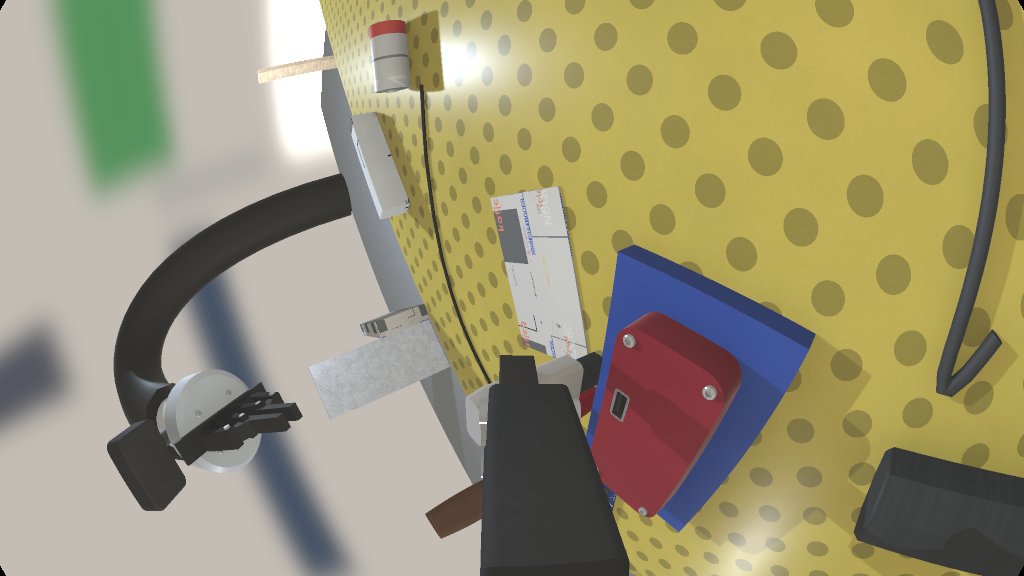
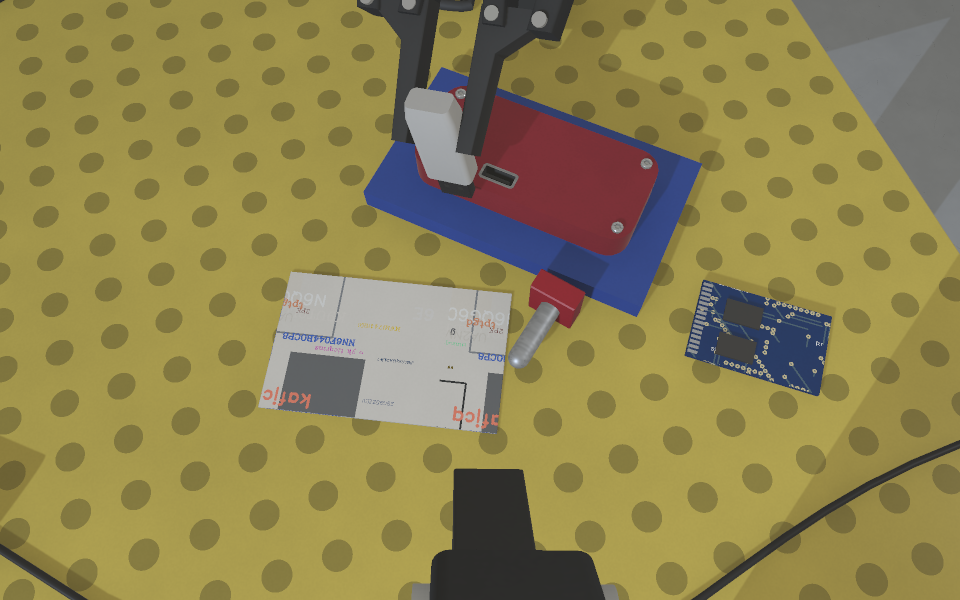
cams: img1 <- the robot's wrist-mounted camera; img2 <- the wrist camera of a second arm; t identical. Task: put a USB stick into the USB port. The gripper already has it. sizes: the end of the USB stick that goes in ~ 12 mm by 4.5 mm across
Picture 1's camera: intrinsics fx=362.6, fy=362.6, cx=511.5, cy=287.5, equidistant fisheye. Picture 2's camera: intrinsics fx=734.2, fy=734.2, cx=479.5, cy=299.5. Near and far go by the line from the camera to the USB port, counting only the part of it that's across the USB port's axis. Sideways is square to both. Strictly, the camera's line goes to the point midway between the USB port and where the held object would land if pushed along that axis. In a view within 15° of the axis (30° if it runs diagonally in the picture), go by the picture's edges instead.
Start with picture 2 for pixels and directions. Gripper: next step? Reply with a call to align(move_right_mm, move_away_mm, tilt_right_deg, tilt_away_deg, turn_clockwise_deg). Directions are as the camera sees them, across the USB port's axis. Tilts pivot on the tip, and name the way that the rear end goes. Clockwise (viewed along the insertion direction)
align(14.9, 6.6, 8, -2, 7)
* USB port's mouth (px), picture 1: [619, 405]
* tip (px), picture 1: [596, 368]
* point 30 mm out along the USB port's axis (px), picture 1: [557, 451]
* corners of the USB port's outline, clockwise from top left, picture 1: [617, 390], [627, 398], [621, 419], [611, 412]
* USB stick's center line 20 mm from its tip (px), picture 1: [553, 387]
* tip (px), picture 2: [458, 190]
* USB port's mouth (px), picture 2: [498, 175]
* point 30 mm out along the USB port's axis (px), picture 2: [499, 126]
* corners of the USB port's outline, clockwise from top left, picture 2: [486, 165], [516, 176], [510, 186], [481, 174]
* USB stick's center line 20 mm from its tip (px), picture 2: [448, 158]
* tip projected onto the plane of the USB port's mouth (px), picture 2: [458, 192]
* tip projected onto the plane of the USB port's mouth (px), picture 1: [598, 366]
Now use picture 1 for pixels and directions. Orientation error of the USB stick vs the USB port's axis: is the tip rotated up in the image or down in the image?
down
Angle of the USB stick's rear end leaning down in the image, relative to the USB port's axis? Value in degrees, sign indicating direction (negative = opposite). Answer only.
-5
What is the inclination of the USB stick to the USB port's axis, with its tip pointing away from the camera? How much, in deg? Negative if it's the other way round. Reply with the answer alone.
7
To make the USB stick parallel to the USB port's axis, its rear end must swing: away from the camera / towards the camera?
away
